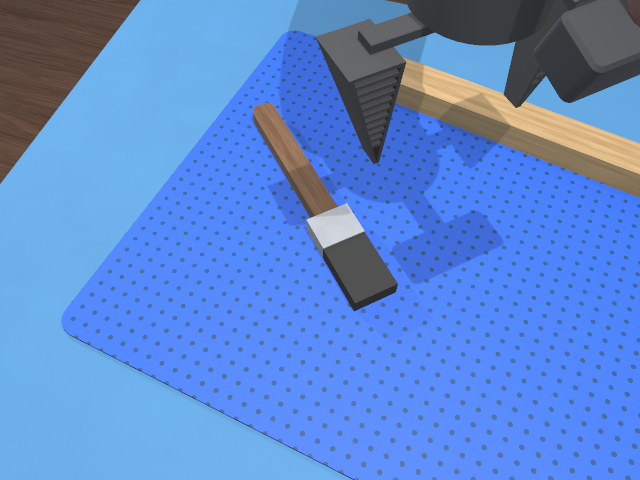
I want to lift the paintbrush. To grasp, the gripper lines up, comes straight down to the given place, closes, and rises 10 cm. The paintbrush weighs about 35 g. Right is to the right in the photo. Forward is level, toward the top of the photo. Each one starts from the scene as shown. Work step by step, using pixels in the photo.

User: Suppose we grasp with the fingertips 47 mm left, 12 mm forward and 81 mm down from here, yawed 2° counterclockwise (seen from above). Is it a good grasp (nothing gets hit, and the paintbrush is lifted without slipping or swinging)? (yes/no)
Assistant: Open fingertips: (297, 218) and (412, 167)
Their height above the table: 6 mm
Way in: clear.
The fingers overlap it by 6 mm from their tips.
Width at the pads: 17 mm
Once gripped, the pads press on it head-on.
Weight: about 35 g
Center of mass: (320, 206), 1 mm horizontally from the middle of where it's gripped
The pads can hold that.
Answer: yes

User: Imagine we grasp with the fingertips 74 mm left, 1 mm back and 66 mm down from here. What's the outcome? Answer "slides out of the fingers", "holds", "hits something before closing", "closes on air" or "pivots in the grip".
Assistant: Open fingertips: (255, 219) and (380, 169)
Their height above the table: 21 mm
Way in: clear.
Between the pads: nothing. They close 9 mm short of it.
Answer: closes on air

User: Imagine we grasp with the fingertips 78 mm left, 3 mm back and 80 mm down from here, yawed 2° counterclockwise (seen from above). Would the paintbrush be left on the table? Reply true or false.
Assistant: Open fingertips: (252, 234) and (372, 181)
Their height above the table: 7 mm
Way in: clear.
The fingers overlap it by 5 mm from their tips.
Width at the pads: 17 mm
Once gripped, the pads press on it head-on.
Weight: about 35 g
Center of mass: (320, 206), 0 mm horizontally from the middle of where it's gripped
The pads can hold that.
Answer: false
